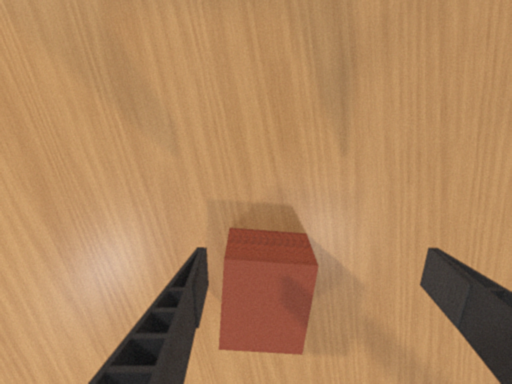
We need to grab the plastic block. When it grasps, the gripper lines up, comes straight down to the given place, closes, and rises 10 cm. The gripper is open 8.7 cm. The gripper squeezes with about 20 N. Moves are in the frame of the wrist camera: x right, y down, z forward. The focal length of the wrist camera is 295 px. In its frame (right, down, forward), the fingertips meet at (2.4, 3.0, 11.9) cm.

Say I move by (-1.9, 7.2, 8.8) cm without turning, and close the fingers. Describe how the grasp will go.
The fingers miss it, and close on air.
